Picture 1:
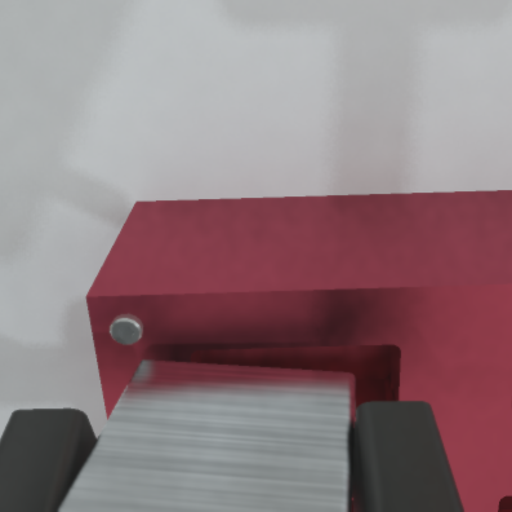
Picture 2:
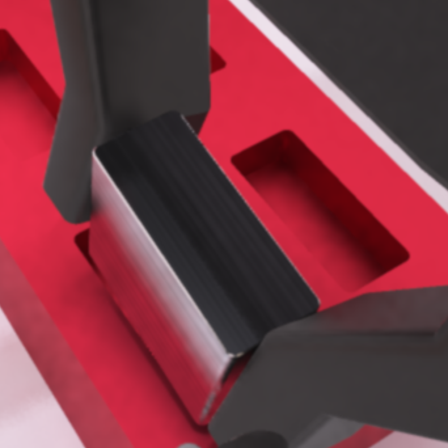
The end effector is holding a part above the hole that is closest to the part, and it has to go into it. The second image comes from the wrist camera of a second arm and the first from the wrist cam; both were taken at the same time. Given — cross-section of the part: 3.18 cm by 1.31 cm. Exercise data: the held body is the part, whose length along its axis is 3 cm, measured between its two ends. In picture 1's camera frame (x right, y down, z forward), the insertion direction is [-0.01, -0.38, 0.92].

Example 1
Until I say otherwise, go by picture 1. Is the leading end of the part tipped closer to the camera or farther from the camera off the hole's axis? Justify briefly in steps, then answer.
Leading end at (246, 402)
10 mm back along its center line: (233, 452)
If it were straight, that would be at (242, 454)
The difference has a component of 1.7 px closer to the camera
At about 5.77 px/mm, that's 1.7 / 5.77 = 0.3 mm
Its rear end leans asin(0.3 / 10) = 2° that way, so its leading end points farther from the camera
Answer: farther
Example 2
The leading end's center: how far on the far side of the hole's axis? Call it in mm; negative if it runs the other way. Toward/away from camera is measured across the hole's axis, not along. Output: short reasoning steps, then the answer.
Picture 1: leading end at (246, 402), hole at (296, 384)
Picture 2: leading end at (177, 313), hole at (158, 291)
Let g be the gap along the axis, d the offset away from picture 1's camera, and s the offset to the right in picture 1
s ≈ -7.5 mm
In picture 1 it looks 2.4 mm out along the axis: 0.64 g + 0.77 d + 0.04 s = 2.4
In picture 2 it looks 3.0 mm across the axis (right is positive): 0.83 d - 0.56 s = 3.0
Solving: g = 6.0 mm, d = -1.4 mm
Answer: -1.4
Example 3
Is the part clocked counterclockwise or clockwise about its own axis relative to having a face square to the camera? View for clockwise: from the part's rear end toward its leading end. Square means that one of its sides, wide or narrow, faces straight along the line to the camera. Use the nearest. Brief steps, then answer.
Across its leading end, its midline runs from (142, 395) to (355, 410)
Square to the camera, that would run from (143, 373) to (350, 432)
So it's rolled about 15° counterclockwise
Answer: counterclockwise
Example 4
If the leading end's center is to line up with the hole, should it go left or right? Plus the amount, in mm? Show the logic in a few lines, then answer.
Leading end at (246, 402), hole at (296, 384)
Gap along the axis ≈ 6.1 mm
Pushed straight in, it lands at (248, 375)
Its miss has a component of 47.8 px left
Scale that way ≈ 6.38 px/mm
Offset = 47.8 / 6.38 = 7.5 mm
Answer: 7.5 mm right
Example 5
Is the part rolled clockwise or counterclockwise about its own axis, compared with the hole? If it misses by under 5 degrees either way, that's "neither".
neither
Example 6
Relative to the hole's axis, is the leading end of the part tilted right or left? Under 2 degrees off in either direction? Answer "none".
right
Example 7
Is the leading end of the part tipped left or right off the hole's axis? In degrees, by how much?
7 degrees right
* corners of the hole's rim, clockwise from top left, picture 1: (189, 350), (401, 344), (398, 415), (197, 421)
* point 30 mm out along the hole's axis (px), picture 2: (168, 177)
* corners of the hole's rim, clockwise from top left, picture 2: (70, 237), (140, 201), (255, 350), (180, 394)
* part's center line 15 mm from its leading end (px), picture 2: (188, 272)
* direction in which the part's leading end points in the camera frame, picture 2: [-0.02, 0.51, 0.86]
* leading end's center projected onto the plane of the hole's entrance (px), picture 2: (174, 332)
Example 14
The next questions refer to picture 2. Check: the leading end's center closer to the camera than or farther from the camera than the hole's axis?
closer
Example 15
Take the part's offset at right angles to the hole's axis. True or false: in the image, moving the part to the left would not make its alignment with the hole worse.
True
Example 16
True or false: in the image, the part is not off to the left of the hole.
True
